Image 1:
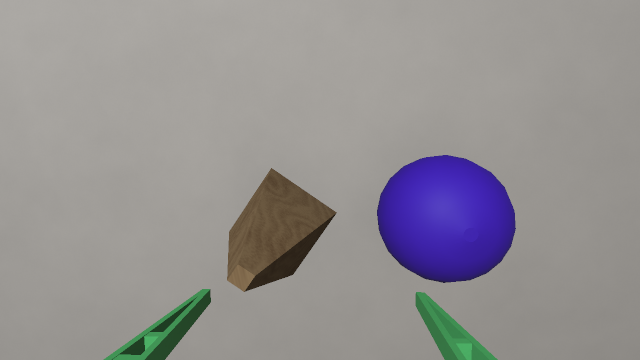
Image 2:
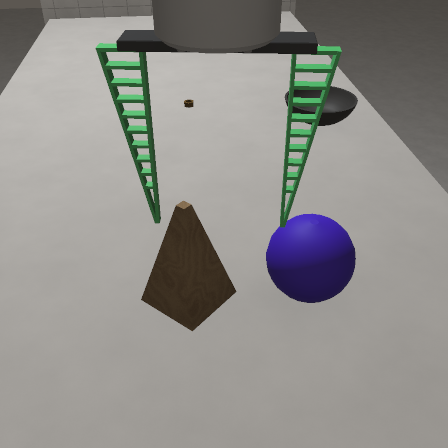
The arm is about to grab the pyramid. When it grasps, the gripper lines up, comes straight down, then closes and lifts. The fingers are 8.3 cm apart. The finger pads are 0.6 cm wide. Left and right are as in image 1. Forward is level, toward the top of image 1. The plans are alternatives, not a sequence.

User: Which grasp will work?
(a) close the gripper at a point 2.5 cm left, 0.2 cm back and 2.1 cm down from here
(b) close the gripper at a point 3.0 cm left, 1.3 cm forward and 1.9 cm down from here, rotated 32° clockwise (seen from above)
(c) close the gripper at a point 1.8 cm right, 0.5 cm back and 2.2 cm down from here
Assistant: (b)

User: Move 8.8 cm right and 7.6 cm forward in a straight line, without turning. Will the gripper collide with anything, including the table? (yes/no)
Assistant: yes

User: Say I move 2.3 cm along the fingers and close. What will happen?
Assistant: It slips out as the fingers close.

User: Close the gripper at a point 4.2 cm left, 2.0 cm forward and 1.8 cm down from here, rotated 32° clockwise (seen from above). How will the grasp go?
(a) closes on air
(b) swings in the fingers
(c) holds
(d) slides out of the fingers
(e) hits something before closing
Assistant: c

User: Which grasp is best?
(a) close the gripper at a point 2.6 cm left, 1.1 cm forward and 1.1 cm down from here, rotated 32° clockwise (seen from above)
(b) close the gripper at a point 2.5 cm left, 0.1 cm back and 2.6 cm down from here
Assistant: (a)

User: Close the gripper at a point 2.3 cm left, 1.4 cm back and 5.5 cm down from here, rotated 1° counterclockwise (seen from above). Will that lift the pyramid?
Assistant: No

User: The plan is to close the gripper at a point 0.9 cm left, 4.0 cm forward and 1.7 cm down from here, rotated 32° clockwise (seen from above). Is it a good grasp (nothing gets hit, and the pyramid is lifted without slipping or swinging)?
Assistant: No.

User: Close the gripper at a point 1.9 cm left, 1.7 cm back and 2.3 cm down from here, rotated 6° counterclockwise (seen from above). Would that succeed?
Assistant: No.

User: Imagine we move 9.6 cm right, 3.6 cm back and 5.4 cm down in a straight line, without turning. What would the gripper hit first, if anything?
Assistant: Nothing

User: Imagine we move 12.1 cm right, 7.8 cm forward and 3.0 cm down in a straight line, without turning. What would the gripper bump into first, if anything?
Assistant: The pyramid
